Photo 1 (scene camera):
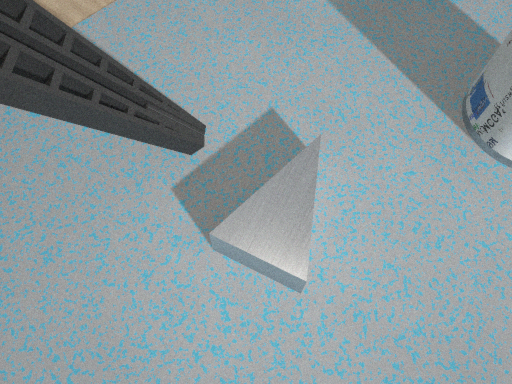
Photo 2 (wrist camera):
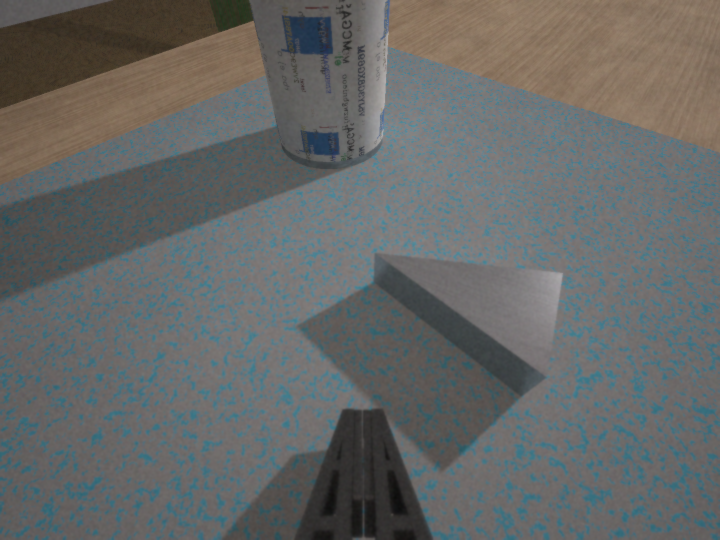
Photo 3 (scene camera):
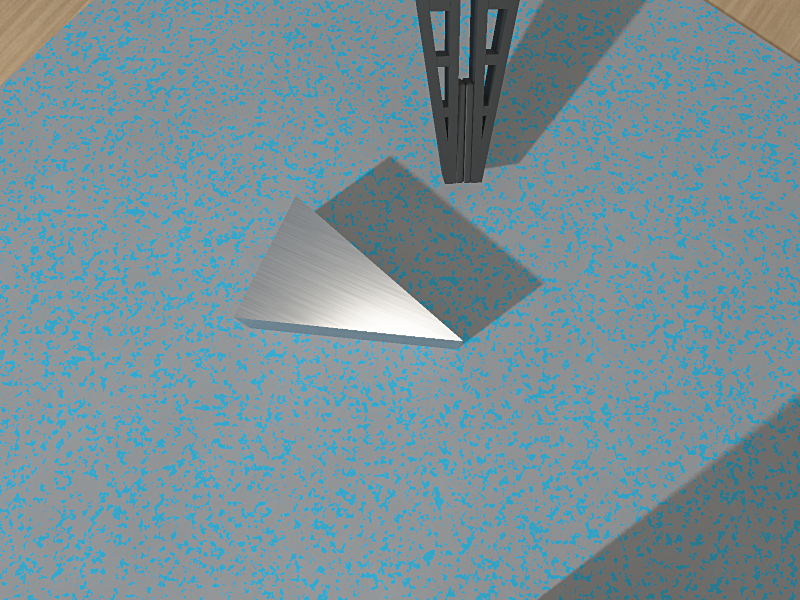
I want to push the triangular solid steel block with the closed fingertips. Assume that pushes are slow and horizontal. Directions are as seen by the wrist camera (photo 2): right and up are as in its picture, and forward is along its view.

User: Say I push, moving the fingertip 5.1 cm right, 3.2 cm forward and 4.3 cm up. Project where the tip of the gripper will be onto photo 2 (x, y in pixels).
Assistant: [484, 282]

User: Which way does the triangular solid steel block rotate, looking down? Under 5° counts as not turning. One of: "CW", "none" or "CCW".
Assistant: CW
